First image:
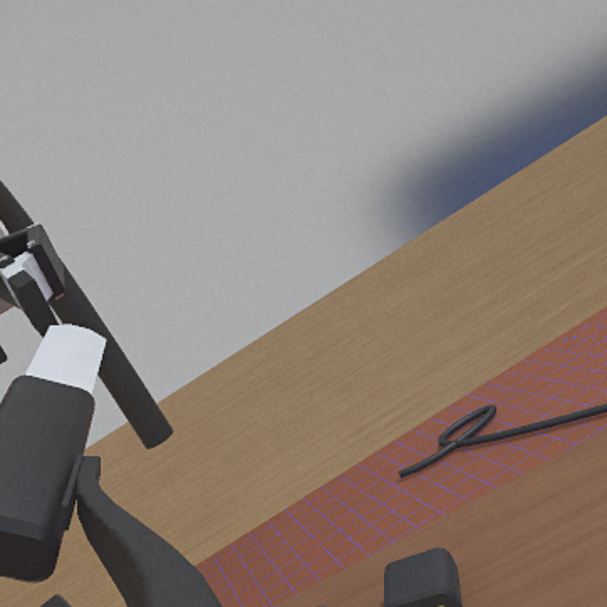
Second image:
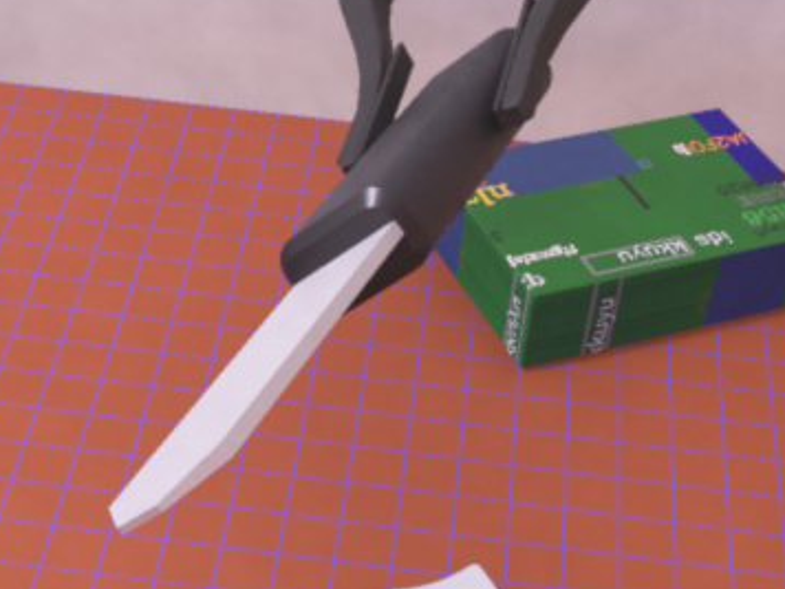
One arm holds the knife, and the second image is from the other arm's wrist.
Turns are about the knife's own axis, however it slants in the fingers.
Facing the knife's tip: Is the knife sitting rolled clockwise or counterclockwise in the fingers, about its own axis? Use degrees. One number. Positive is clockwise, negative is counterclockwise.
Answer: -14

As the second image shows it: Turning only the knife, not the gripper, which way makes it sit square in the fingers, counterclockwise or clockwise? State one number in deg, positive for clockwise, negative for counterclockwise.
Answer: 14

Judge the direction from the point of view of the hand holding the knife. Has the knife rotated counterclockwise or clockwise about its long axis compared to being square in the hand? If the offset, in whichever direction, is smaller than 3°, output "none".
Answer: clockwise

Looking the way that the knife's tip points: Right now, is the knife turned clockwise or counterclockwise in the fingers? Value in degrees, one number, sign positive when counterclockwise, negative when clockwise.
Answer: -14
